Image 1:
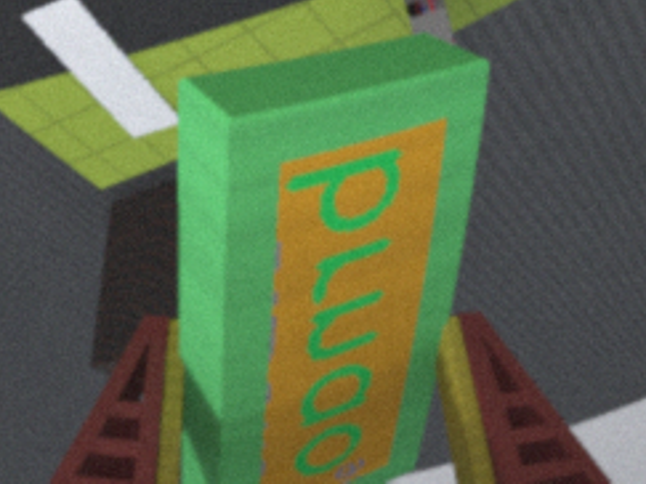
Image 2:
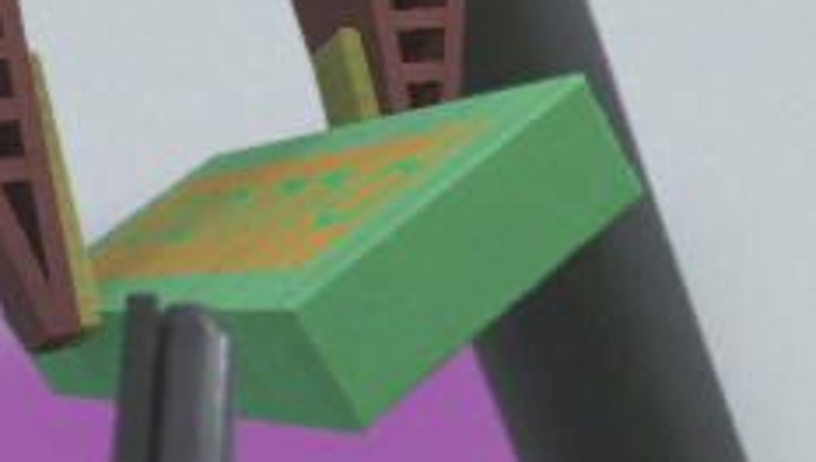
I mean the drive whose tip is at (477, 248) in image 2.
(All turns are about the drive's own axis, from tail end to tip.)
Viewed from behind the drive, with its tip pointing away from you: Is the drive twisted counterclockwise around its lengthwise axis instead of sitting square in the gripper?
no
